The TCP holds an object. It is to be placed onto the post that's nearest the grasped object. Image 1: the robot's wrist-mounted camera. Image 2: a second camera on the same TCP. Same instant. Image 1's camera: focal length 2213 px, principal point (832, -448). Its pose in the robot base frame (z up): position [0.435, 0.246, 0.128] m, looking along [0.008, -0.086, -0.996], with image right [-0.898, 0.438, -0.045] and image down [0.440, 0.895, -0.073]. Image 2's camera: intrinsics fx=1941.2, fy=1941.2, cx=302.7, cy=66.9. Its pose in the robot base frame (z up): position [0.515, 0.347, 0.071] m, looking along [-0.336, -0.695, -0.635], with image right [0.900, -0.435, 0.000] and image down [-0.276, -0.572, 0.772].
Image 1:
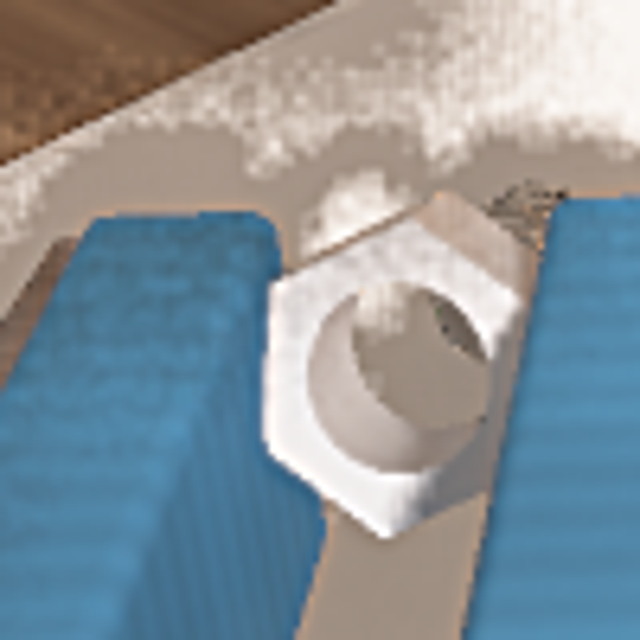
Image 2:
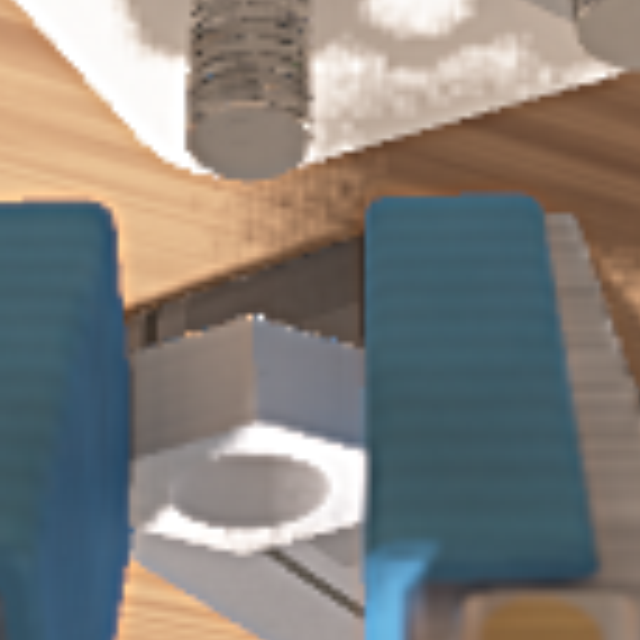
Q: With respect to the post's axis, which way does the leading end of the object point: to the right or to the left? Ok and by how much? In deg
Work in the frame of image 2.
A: Left, 3°

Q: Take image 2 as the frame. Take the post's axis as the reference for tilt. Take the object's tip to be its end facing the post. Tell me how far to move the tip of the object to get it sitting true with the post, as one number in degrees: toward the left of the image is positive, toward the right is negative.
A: -3°

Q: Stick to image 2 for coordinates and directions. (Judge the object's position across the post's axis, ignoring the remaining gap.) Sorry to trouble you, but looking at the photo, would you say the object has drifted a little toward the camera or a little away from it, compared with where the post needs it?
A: away
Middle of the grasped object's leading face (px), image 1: (438, 336)
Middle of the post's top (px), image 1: (498, 295)
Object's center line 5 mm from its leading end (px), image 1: (409, 366)
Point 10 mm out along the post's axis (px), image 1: (461, 345)
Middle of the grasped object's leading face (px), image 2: (244, 382)
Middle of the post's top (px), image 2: (247, 146)
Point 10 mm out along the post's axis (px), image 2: (244, 285)
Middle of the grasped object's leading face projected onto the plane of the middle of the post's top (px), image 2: (249, 164)
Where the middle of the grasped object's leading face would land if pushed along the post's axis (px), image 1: (497, 261)

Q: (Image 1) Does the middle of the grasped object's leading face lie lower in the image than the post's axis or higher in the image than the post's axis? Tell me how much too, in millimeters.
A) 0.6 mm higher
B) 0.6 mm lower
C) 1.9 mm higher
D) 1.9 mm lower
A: C

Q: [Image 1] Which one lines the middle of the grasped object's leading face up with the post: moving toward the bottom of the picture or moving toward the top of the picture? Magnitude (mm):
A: Down, 1.9 mm
